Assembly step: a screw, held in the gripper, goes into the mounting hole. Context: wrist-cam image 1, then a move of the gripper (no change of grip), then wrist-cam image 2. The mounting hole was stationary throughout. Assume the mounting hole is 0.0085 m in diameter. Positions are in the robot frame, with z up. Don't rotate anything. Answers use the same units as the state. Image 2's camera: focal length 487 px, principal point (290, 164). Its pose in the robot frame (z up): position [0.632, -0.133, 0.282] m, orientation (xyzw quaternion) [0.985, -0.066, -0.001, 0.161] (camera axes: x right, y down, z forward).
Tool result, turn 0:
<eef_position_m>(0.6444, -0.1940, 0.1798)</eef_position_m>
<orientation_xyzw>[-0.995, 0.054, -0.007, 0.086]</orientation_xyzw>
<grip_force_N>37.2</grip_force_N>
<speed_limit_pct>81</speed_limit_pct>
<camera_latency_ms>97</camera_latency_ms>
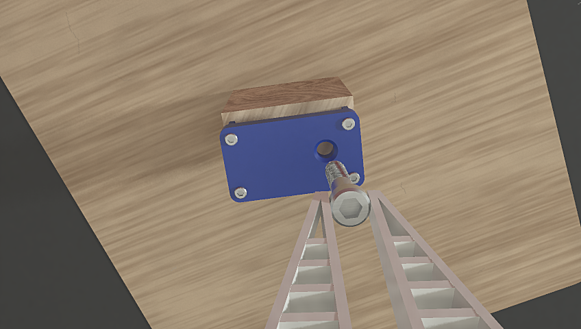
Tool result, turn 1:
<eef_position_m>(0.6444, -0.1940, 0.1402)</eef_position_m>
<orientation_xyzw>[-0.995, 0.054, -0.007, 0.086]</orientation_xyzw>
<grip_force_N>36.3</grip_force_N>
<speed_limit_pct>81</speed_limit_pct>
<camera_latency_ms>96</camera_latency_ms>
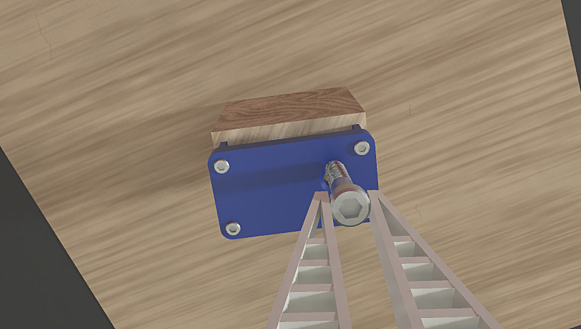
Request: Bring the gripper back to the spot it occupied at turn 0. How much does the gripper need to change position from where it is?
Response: (0.0000, 0.0000, 0.0396)
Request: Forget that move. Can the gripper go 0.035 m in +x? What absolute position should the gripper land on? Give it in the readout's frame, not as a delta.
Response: (0.6794, -0.1940, 0.1402)
